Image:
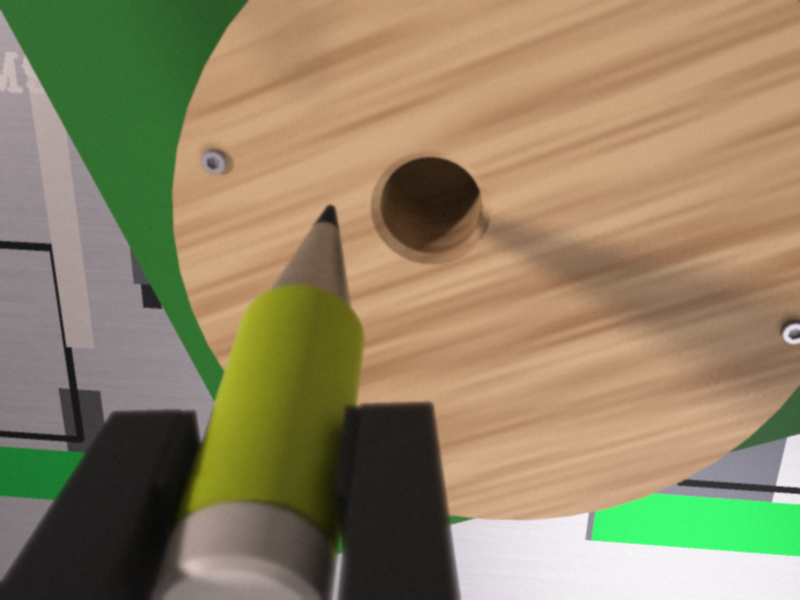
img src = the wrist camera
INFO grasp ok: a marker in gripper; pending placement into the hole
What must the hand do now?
Swing the marker's tail end 4° left and 5° toward the camera, pivoting on its leading end. Move the marker 17.9 mm right and 1.4 mm away from the camera. Then guide it straight in.
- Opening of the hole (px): [430, 209]
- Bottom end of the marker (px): [330, 209]
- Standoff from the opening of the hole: 18.3 mm
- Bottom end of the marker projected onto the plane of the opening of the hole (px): [345, 176]
